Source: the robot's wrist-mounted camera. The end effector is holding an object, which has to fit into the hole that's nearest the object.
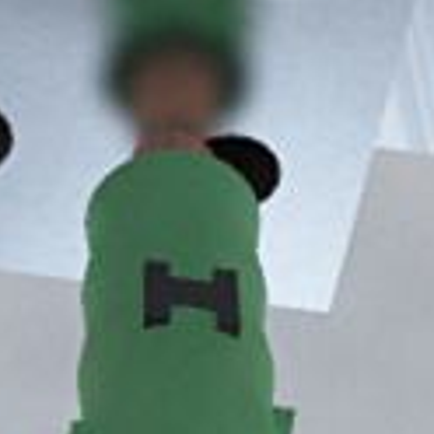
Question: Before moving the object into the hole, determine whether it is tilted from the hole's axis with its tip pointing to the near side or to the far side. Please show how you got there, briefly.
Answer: If it were straight, the object would be seen about 38° from end-on
It's seen about 32° from end-on
Its rear end leans 38 - 32 = 6° to the near side, so its tip points to the far side
Final answer: Far side
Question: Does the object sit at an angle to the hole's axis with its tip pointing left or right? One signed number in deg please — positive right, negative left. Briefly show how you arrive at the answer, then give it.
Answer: Tip at (171, 163)
30 mm back along its center line: (176, 391)
If it were straight, that would be at (163, 424)
The difference has a component of 12.8 px right
At about 14.21 px/mm, that's 12.8 / 14.21 = 0.9 mm
Its rear end leans asin(0.9 / 30) = 2° that way, so its tip points left
Final answer: -2
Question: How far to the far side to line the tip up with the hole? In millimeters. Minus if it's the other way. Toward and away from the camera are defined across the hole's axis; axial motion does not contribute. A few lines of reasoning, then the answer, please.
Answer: Tip at (171, 163), hole at (231, 173)
Gap along the axis ≈ 0.5 mm
Pushed straight in, it lands at (171, 159)
Its miss has a component of 13.6 px to the near side
Scale that way ≈ 9.37 px/mm
Offset = 13.6 / 9.37 = 1.5 mm
Final answer: 1.5
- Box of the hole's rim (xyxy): [184, 136, 278, 210]
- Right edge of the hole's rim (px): (278, 173)
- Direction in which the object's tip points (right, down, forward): [-0.06, -0.48, 0.87]
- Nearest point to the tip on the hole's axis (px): (231, 177)
